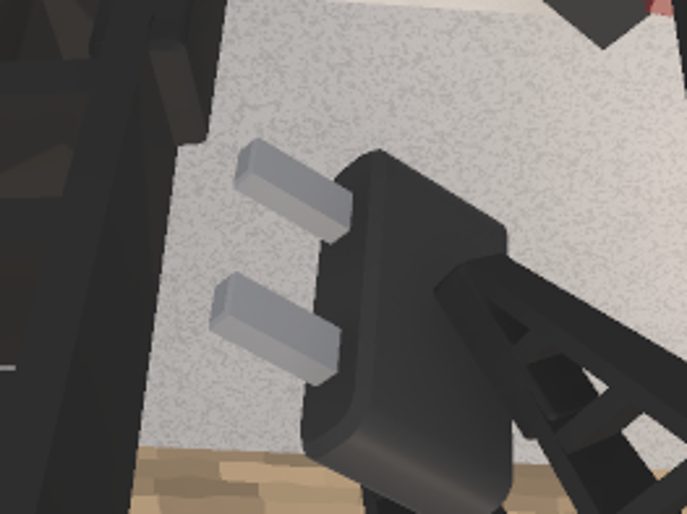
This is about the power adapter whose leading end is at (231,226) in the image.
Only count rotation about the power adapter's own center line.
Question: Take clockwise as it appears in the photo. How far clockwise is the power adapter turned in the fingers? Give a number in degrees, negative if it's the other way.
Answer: +5
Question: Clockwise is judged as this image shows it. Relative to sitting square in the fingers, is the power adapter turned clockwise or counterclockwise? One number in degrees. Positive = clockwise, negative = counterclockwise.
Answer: +5
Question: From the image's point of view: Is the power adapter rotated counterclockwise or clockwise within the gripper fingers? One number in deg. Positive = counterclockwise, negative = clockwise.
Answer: -5
